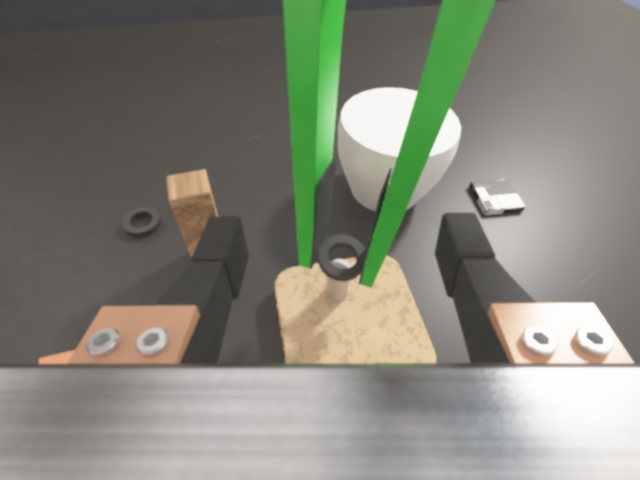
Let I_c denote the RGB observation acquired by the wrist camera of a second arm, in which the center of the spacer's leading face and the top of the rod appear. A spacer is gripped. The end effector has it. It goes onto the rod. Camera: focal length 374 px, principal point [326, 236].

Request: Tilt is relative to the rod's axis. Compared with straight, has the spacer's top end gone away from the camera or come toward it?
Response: Toward
